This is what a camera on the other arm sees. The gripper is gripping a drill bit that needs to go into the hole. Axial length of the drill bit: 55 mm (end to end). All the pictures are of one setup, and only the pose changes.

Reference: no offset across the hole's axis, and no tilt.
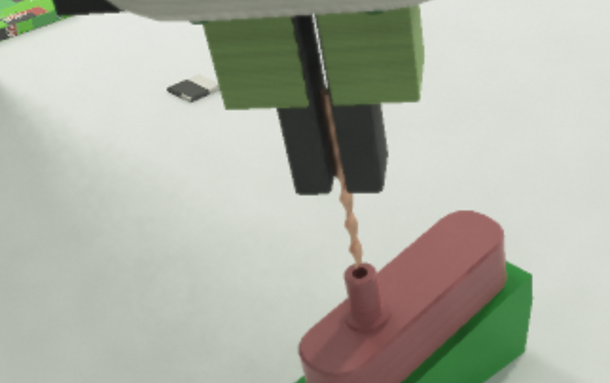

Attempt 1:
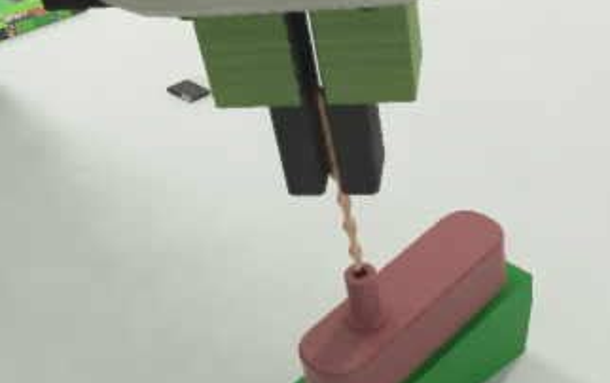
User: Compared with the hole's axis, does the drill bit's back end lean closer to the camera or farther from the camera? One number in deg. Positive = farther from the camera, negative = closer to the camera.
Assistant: 0
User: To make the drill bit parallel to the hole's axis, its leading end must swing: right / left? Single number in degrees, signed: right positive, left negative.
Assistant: -2
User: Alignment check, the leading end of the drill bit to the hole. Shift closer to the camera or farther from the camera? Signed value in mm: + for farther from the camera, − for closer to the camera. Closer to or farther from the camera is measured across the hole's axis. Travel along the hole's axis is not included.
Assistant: 5
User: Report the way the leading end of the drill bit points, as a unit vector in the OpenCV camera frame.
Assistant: [0.17, 0.71, 0.68]
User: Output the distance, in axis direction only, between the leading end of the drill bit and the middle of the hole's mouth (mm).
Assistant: 7

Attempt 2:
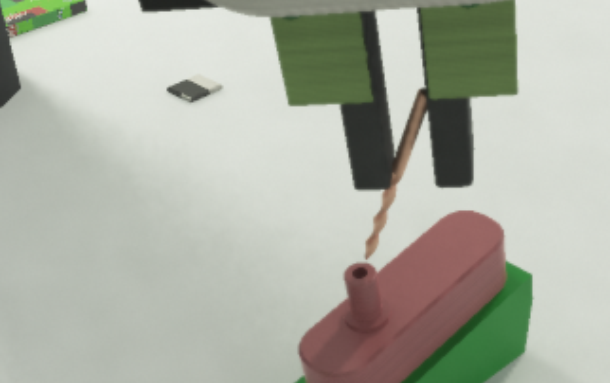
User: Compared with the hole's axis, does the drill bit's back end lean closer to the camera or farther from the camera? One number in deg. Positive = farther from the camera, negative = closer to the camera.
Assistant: -5
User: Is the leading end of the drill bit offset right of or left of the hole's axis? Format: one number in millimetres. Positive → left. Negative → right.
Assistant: -3
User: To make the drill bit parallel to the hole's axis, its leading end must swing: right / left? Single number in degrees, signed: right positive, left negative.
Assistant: 20
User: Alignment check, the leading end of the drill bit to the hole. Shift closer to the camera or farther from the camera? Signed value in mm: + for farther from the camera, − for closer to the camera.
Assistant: -3
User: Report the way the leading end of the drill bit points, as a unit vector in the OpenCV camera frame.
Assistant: [-0.21, 0.67, 0.71]
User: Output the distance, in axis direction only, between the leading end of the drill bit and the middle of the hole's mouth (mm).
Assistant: 3

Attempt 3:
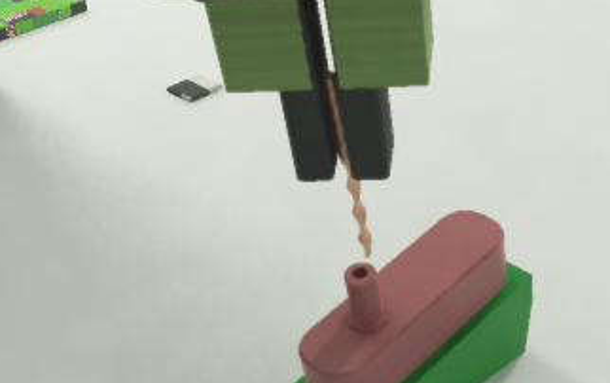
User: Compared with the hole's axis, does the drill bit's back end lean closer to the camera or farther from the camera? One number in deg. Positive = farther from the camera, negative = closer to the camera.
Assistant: 0
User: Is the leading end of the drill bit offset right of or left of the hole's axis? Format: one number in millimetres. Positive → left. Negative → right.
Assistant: -3
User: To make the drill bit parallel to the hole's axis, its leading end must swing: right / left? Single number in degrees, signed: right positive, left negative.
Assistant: -2
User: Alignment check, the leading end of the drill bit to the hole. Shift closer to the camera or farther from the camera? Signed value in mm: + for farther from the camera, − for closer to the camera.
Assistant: 3
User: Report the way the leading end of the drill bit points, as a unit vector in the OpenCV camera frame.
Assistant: [0.18, 0.71, 0.68]
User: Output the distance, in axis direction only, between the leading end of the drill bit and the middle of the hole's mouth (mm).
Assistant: 9

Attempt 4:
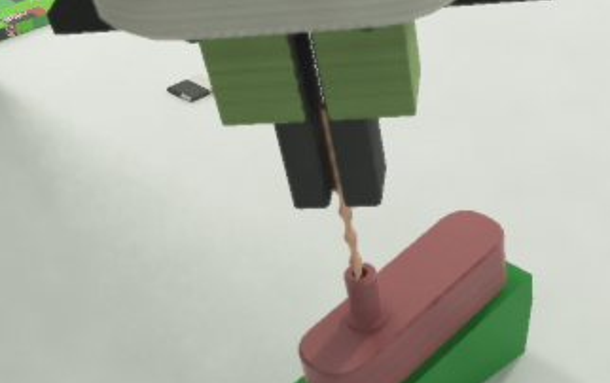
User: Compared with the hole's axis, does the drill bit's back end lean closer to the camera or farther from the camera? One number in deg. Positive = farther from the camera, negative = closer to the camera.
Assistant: 0
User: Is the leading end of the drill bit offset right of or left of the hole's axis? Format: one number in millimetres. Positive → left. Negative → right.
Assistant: 1
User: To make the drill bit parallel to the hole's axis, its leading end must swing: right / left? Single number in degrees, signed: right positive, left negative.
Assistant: -1
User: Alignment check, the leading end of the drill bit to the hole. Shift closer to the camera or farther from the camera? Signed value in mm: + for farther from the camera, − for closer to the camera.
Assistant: 2
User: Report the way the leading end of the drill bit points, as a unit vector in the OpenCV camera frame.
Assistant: [0.16, 0.71, 0.68]
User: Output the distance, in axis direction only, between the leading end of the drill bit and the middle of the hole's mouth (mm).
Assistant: 1

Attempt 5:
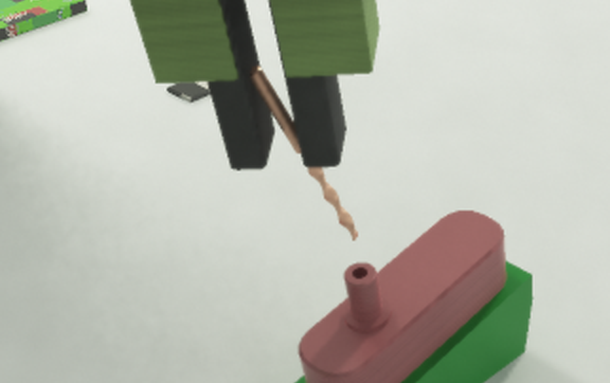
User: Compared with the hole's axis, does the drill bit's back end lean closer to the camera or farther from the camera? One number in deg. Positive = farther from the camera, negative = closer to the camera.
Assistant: 4
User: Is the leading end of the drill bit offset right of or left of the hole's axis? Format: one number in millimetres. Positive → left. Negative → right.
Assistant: -1
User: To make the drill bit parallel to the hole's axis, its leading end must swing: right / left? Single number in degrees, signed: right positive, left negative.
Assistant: -17
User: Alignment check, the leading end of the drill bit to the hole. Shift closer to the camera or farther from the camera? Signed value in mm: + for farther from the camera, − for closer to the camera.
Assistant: -3
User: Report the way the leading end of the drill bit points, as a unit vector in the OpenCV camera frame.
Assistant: [0.43, 0.67, 0.60]
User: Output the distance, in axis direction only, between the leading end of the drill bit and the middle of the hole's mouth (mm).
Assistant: 11

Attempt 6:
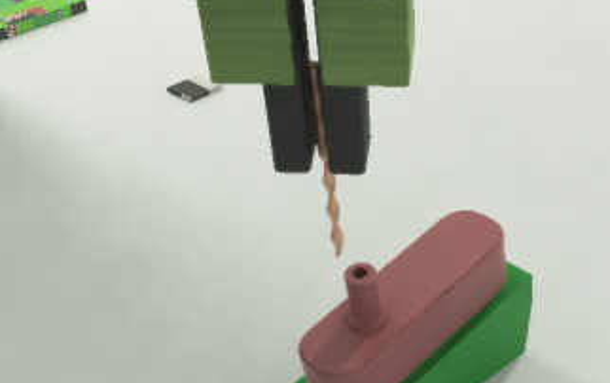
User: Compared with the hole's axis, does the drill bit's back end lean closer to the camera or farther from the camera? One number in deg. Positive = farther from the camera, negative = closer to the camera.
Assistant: 6
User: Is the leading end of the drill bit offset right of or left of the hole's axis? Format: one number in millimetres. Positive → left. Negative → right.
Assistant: 4
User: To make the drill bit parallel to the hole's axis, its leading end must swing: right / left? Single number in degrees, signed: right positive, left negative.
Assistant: 3
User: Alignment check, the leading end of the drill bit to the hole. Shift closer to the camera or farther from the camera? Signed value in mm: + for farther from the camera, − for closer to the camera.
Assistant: -2
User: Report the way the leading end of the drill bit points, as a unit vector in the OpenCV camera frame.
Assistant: [0.11, 0.79, 0.61]
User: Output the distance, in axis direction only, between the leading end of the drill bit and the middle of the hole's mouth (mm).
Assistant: 6

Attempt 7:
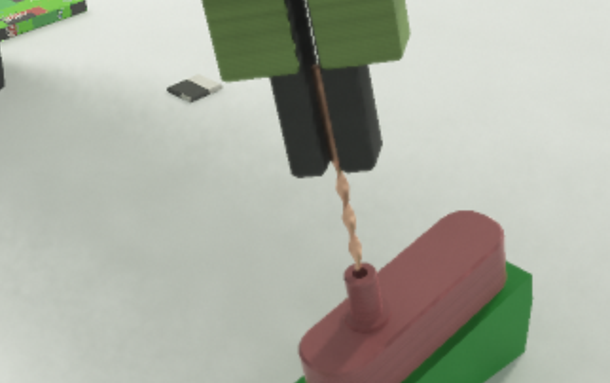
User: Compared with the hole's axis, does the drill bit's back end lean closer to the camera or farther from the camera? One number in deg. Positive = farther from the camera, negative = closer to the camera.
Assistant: 16
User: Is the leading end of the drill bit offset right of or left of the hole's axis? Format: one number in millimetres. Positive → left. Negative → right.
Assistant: 0
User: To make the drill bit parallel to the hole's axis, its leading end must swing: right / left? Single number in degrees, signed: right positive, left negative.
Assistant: -1
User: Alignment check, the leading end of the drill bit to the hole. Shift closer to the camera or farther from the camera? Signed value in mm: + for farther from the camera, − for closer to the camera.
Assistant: 0
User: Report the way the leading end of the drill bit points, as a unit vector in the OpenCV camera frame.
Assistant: [0.19, 0.87, 0.45]
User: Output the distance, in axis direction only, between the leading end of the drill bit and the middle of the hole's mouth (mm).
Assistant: 2
